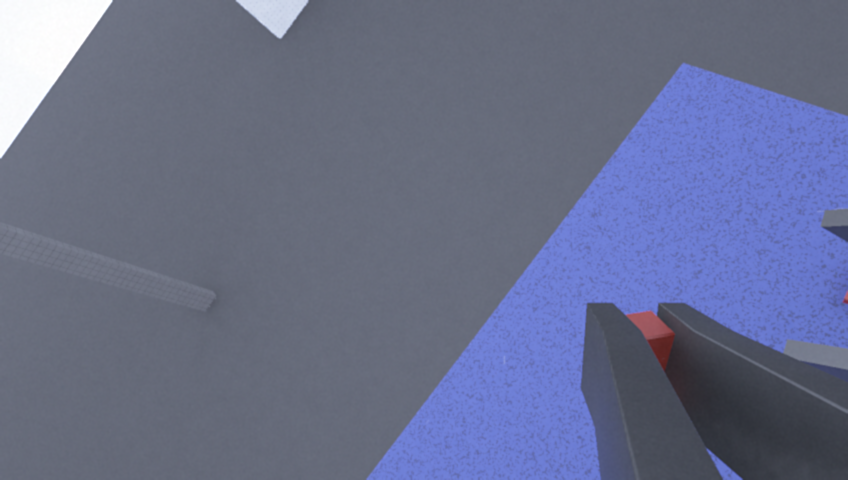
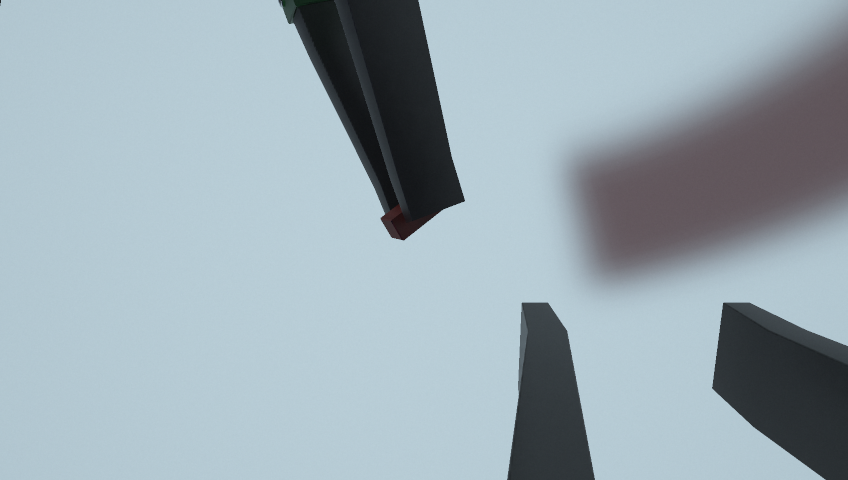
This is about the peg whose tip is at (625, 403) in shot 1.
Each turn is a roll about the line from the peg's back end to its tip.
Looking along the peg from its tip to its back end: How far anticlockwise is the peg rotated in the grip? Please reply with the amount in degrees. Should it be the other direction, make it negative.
-14

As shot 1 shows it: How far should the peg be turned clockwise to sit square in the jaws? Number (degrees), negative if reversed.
14

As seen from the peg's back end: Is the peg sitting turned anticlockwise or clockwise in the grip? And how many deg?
anticlockwise, 14 deg
